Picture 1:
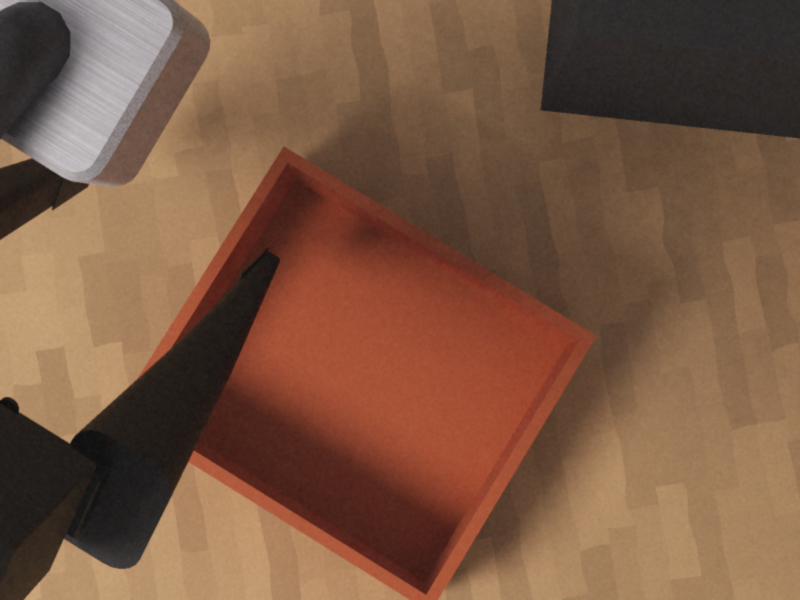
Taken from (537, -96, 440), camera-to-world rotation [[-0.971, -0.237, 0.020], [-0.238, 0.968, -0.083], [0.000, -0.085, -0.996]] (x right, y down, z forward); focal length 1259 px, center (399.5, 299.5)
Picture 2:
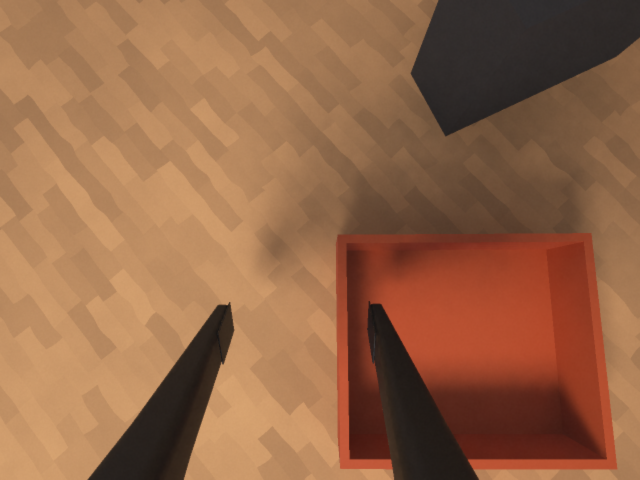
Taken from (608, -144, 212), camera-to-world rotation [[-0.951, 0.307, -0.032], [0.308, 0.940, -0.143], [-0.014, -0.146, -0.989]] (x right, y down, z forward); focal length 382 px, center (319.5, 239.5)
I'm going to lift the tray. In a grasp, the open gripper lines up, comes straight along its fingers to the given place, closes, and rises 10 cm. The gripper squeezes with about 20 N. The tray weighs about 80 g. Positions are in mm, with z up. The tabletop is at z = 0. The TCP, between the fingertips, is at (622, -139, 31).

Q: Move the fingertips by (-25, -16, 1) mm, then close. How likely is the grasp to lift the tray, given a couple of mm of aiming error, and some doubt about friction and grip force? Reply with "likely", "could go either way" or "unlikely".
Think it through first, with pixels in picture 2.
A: Open fingertips: (273, 267) and (407, 265)
Their height above the table: 32 mm
Way in: clear.
The fingers overlap it by 7 mm from their tips.
Width at the pads: 3 mm
Once gripped, the pads press on it head-on.
Weight: about 80 g
Center of mass: (454, 340)
The pads can hold that.
Answer: likely

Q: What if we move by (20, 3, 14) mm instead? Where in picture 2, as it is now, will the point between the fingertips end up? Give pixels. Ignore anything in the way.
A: (255, 340)

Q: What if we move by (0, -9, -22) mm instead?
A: (297, 296)
